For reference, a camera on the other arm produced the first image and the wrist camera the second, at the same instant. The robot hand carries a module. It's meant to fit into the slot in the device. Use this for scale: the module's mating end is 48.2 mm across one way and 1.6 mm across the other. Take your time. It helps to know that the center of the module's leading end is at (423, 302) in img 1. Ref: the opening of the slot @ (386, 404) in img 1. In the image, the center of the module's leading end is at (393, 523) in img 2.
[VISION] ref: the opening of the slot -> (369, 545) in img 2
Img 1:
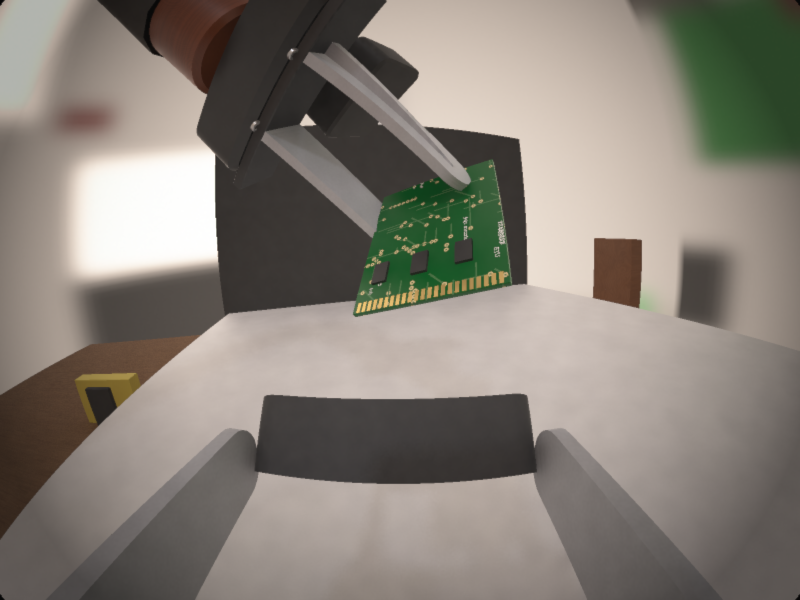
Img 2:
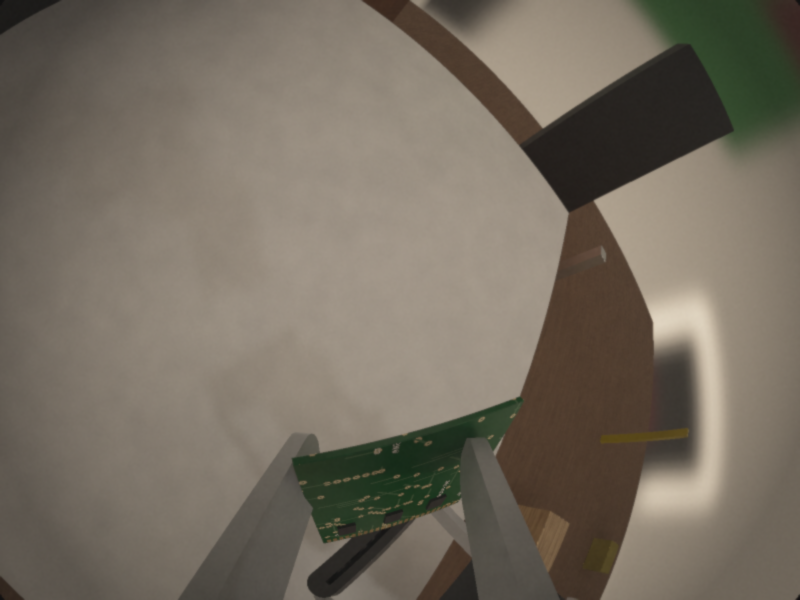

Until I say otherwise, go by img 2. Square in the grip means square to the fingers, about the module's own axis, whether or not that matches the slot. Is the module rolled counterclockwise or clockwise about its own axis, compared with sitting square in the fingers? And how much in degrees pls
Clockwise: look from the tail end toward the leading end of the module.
counterclockwise, 23°
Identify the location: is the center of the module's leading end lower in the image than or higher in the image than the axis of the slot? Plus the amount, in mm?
higher, 4.9 mm
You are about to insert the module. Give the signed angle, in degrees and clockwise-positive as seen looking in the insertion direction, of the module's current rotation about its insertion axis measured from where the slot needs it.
+29°
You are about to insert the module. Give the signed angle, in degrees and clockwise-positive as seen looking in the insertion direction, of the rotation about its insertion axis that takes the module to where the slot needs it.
-29°
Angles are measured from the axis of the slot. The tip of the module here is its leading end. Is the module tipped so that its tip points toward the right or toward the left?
Its tip points toward the left.
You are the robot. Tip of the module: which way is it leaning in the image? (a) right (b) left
b
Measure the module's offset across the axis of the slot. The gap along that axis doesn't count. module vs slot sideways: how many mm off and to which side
9.3 mm, right
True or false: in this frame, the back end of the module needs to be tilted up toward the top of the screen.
False
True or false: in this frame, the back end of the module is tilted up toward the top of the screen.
True
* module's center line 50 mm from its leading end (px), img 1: (434, 192)
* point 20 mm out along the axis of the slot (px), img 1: (388, 332)
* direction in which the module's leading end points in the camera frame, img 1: [-0.13, 0.82, -0.55]
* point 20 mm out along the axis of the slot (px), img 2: (366, 538)
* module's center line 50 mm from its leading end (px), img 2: (417, 455)
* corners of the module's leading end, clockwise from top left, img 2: (323, 539), (454, 499), (456, 503), (325, 543)
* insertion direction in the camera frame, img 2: [-0.03, 0.79, 0.61]
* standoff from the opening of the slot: 26.9 mm
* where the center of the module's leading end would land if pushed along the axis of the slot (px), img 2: (392, 534)
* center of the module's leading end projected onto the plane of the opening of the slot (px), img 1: (428, 399)
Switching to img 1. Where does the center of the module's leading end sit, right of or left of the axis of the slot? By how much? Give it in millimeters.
right, 9.8 mm
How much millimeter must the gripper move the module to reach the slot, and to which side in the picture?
9.8 mm to the left
